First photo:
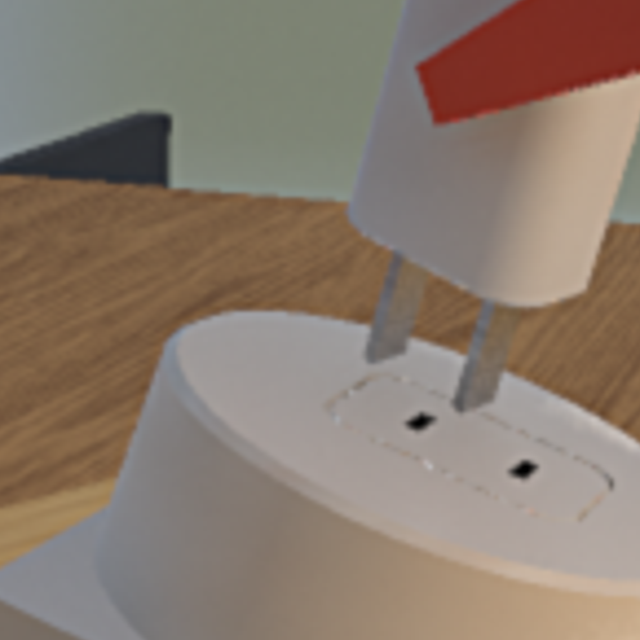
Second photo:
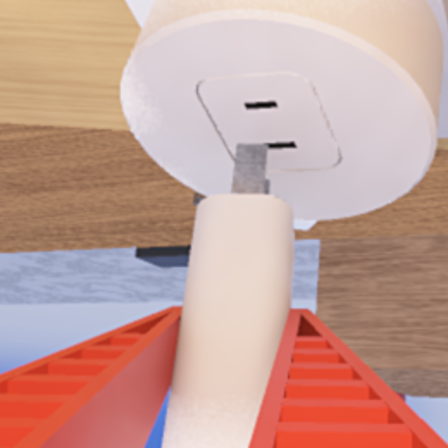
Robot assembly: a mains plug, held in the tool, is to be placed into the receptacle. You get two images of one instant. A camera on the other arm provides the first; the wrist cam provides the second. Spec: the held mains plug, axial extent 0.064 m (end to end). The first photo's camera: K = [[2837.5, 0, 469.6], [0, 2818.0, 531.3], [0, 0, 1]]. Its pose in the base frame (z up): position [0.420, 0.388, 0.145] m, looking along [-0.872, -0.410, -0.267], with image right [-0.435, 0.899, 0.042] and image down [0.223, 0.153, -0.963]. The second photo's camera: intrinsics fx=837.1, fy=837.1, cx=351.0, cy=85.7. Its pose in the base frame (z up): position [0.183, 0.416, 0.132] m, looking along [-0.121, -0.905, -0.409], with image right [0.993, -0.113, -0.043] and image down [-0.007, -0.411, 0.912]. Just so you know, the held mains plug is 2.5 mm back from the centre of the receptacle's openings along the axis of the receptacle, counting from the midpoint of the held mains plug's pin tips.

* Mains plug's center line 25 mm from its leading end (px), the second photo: (243, 269)
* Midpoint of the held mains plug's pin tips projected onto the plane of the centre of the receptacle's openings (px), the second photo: (256, 153)

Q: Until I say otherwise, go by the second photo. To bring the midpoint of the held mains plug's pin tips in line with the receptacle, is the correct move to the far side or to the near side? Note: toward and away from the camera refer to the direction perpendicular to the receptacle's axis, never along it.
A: Near side
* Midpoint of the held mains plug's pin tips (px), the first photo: (427, 382)

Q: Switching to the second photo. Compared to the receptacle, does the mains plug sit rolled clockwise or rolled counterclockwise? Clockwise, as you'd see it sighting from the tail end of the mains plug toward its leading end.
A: Clockwise

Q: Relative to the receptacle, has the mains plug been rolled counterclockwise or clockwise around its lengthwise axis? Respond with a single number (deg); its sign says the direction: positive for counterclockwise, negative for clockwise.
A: -16.3
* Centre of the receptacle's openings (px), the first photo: (472, 445)
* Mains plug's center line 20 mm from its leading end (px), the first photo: (475, 221)
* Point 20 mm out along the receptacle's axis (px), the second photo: (250, 206)
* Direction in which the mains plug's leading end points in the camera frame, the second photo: [0.00, -0.75, 0.66]
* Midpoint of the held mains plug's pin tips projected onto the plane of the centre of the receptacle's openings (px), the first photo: (419, 402)
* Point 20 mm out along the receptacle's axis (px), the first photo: (537, 282)
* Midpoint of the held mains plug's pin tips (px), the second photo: (254, 162)
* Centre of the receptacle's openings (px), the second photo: (270, 125)

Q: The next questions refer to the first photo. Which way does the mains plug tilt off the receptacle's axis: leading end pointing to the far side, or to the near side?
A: Far side

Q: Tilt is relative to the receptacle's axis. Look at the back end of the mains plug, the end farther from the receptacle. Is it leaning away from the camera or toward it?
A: Toward it
